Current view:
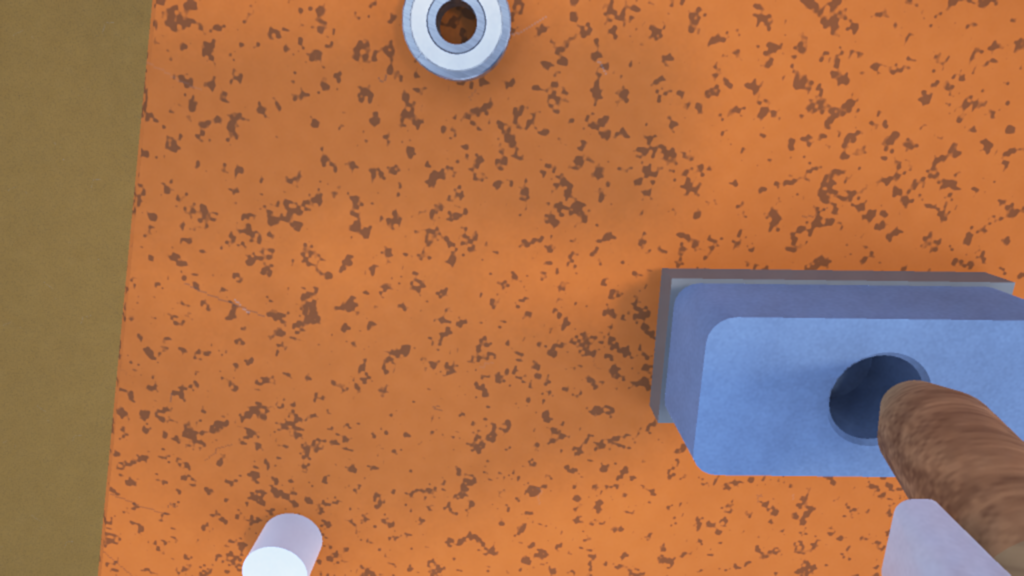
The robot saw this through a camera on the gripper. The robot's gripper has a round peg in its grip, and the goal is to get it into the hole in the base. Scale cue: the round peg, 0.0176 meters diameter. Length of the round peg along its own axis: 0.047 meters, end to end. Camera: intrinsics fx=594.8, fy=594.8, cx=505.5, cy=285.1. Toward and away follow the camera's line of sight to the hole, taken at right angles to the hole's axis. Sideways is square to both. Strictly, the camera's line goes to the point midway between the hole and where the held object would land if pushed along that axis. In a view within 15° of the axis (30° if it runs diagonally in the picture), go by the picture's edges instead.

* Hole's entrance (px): [878, 400]
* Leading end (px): [913, 407]
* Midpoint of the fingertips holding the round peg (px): [999, 535]
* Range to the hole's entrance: 13.6 cm
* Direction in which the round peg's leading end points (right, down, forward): [0.26, -0.28, 0.92]
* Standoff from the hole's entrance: 0.0039 m
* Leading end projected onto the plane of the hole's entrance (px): [899, 397]
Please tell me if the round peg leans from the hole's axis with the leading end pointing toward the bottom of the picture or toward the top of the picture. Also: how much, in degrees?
9° up
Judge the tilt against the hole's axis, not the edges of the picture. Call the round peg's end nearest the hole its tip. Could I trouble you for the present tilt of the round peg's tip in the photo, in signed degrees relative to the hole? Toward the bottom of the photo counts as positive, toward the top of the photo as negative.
-9°
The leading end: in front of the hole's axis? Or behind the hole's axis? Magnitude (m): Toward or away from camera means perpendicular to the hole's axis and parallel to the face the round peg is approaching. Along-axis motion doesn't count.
0.0028 m behind
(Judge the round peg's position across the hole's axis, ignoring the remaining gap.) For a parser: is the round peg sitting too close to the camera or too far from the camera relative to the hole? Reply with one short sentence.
It is too far from the camera.
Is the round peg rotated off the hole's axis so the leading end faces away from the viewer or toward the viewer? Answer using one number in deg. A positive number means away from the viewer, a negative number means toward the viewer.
+12
